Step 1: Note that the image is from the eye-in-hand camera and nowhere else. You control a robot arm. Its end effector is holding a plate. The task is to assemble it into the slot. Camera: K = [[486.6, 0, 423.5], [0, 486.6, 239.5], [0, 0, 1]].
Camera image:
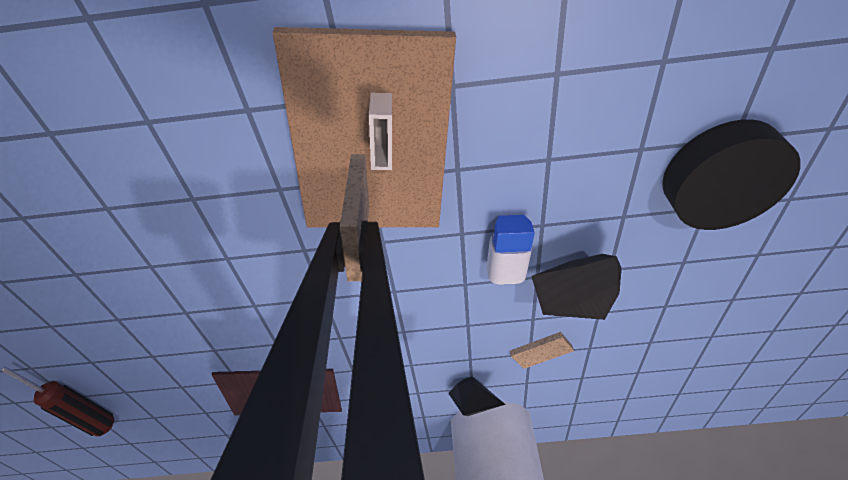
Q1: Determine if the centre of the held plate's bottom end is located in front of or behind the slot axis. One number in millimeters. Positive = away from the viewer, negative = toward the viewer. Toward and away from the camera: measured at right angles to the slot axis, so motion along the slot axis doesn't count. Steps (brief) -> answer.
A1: Tip at [360, 180], slot at [381, 143]
Gap along the axis ≈ 27.0 mm
Pushed straight in, it lands at [363, 138]
Its miss has a component of 4.1 px toward the viewer
Scale that way ≈ 2.13 px/mm
Offset = 4.1 / 2.13 = 1.9 mm
Answer: -1.9
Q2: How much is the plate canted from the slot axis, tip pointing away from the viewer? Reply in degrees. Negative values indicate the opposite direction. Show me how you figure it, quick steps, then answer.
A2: Tip at [360, 180]
30 mm back along its center line: [354, 234]
If it were straight, that would be at [356, 240]
The difference has a component of 5.9 px toward the viewer
At about 2.28 px/mm, that's 5.9 / 2.28 = 2.6 mm
Its tail end leans asin(2.6 / 30) = 5° that way, so its tip points away from the viewer
Answer: 5
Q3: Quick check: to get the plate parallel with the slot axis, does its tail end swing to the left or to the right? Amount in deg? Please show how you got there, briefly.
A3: Tip at [360, 180]
30 mm back along its center line: [354, 234]
If it were straight, that would be at [356, 240]
The difference has a component of 2.2 px to the left
At about 3.25 px/mm, that's 2.2 / 3.25 = 0.7 mm
Its tail end leans asin(0.7 / 30) = 1° that way, so its tip points to the right
Answer: 1° right
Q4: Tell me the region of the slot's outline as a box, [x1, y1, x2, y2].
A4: [373, 118, 388, 166]
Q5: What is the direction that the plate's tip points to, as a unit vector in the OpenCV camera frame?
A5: [-0.03, -0.64, 0.76]
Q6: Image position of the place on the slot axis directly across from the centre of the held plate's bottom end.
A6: [379, 186]
